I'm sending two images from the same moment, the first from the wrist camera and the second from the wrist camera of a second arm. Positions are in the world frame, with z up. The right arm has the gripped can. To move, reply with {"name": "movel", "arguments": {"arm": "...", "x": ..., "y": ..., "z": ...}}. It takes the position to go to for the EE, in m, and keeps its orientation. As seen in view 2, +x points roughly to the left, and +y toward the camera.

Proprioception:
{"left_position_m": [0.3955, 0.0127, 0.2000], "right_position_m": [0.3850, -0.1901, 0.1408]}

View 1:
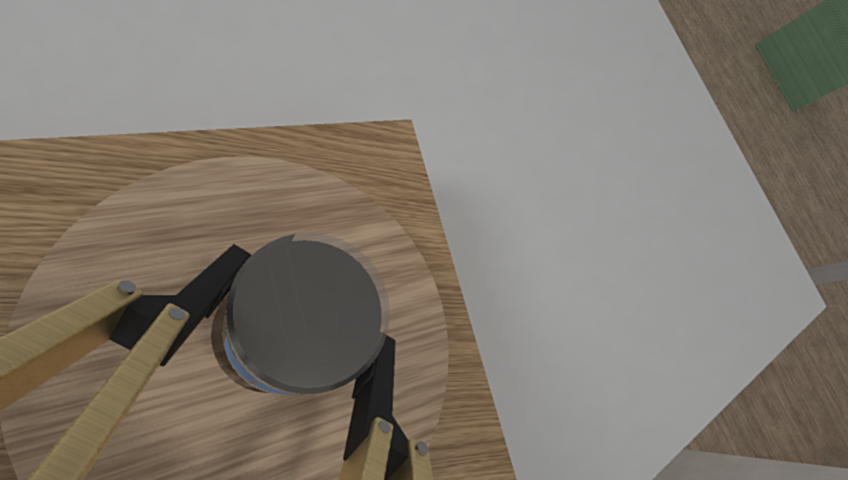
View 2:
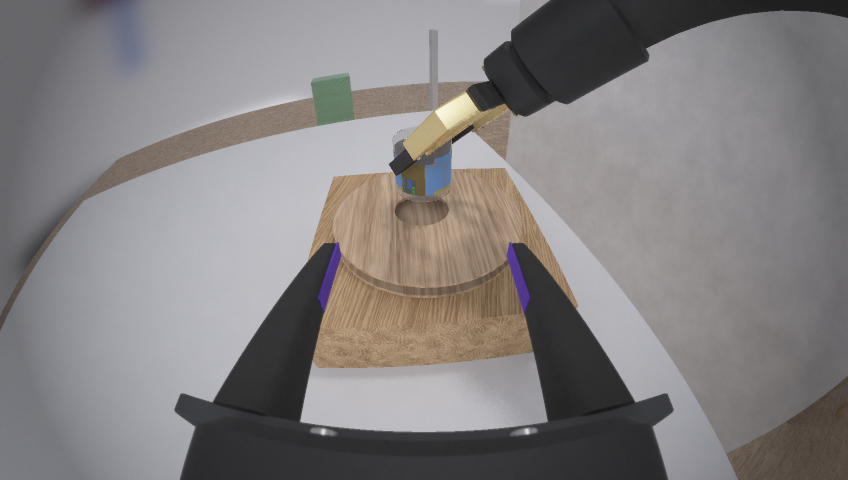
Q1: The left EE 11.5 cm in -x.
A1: {"name": "movel", "arguments": {"arm": "left", "x": 0.2805, "y": 0.0127, "z": 0.2000}}
